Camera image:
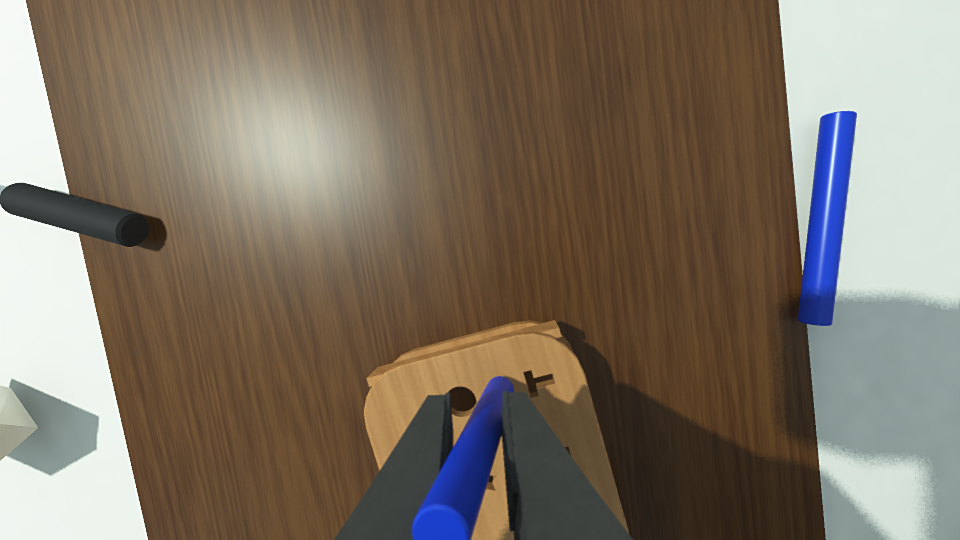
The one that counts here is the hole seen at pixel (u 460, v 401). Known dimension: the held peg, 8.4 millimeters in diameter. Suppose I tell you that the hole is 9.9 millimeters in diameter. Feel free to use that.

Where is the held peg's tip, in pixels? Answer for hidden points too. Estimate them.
[500, 389]
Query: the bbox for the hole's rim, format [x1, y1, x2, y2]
[445, 386, 476, 416]
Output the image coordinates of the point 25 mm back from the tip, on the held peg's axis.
[486, 422]
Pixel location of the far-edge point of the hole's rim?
[457, 416]
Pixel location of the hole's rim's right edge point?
[476, 405]
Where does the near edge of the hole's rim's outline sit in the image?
[463, 386]
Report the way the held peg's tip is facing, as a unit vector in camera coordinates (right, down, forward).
[0.18, -0.01, 0.98]
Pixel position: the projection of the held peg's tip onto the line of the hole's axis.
[459, 404]
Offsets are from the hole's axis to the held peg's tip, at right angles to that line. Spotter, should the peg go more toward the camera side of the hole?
No
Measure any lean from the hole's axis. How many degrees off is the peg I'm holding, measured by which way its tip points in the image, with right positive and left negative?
6°
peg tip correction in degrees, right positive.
-6
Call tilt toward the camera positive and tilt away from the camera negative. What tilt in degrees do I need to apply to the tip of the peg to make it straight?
+3°
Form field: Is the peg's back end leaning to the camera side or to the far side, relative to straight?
The back end leans 3° to the camera side.
